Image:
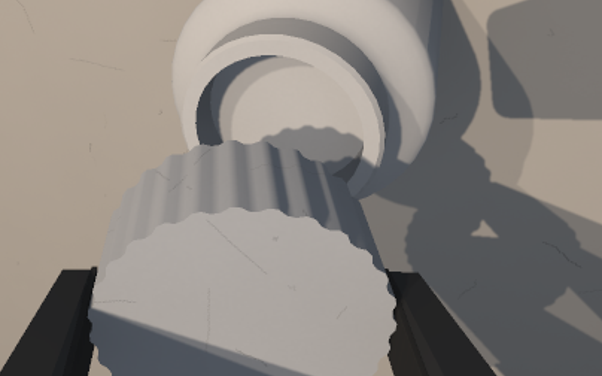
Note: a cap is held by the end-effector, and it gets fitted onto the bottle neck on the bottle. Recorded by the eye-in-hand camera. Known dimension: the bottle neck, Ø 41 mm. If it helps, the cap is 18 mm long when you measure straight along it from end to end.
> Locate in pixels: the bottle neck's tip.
[275, 135]
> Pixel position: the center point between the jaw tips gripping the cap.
[238, 289]
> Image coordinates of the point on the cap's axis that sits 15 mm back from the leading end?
[240, 315]
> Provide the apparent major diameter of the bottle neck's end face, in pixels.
202 px
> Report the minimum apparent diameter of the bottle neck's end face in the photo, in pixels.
169 px
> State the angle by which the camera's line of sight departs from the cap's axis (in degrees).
40°
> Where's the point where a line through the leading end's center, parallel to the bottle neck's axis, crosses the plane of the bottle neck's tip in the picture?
[267, 187]
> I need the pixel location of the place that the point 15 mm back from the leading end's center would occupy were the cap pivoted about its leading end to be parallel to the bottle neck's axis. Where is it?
[209, 314]
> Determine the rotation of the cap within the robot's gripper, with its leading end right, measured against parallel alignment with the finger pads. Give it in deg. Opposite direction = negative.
0
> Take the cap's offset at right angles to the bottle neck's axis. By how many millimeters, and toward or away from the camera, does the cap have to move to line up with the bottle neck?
12.5 mm toward the camera.
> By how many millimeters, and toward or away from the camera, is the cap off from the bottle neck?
12.5 mm away from the camera.
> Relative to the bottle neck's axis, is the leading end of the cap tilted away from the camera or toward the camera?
Away
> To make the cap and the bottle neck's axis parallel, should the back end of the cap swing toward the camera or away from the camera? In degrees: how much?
Away, 9°
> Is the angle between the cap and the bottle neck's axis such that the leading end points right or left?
Left
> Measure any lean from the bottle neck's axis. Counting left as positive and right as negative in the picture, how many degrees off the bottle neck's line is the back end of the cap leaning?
-17°
